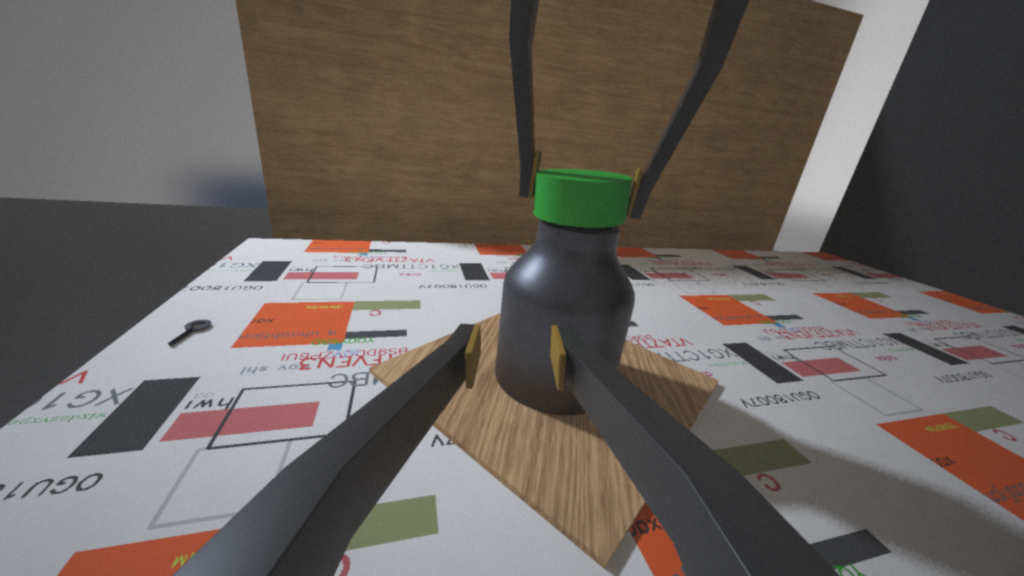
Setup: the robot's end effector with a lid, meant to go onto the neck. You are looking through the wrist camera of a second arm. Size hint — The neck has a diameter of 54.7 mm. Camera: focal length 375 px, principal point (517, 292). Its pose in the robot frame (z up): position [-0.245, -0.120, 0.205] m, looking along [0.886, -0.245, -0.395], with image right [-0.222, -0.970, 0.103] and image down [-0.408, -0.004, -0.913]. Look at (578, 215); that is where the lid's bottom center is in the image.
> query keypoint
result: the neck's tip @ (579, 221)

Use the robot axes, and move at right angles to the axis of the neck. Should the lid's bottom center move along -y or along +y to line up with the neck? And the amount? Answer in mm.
-y, 2.0 mm
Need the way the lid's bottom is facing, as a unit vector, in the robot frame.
[0.01, -0.06, -1.00]
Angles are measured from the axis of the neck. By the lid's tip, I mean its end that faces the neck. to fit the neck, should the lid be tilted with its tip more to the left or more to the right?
left
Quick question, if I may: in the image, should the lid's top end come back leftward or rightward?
It should come back 3° rightward.
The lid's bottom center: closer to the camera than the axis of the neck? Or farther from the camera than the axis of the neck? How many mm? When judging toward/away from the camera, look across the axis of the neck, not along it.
Unclear from this view: probably between 8.0 mm closer and 7.0 mm farther. I'd look again from closer, or from another side.
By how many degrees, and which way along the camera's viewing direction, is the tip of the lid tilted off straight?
2° away from the camera
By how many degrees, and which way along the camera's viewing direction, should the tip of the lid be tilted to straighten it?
2° toward the camera
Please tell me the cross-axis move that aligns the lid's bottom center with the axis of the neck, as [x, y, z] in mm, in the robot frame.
[1.8, -2.0, 0.0]
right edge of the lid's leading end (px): (625, 219)
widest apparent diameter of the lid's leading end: 92 px
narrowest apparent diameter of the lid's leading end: 20 px
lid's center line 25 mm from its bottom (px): (583, 176)
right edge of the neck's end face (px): (618, 227)
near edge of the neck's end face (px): (578, 230)
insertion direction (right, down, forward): [-0.10, 0.91, 0.39]
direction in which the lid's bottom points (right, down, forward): [-0.05, 0.91, 0.41]
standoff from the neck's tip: 4.4 mm
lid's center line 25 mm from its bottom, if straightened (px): (585, 176)
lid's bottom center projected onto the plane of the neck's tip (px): (577, 222)
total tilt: 3°
